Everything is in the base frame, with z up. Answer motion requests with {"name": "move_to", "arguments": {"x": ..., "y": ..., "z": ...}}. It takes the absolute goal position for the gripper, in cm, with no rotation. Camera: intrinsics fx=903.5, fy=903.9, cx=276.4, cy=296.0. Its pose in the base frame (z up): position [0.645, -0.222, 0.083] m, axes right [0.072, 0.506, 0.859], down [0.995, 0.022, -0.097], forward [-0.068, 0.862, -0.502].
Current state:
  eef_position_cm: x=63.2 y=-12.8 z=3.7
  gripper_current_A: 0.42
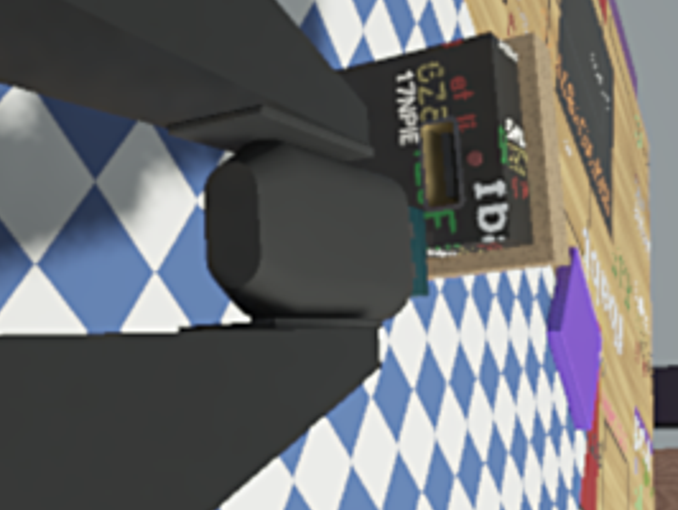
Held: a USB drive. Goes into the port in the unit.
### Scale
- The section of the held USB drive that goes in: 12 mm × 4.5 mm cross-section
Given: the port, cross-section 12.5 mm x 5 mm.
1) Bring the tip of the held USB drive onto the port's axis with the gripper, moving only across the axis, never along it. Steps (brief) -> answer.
Now at x=63.2 y=-12.8 z=3.7
Move by x=-1.4 y=0.0 z=0.2
x: 63.2 - 1.4 = 61.8
y: -12.8 + 0.0 = -12.8
z: 3.7 + 0.2 = 3.9
Answer: {"name": "move_to", "arguments": {"x": 61.8, "y": -12.8, "z": 3.9}}
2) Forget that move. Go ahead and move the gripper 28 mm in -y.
{"name": "move_to", "arguments": {"x": 63.2, "y": -15.6, "z": 3.7}}
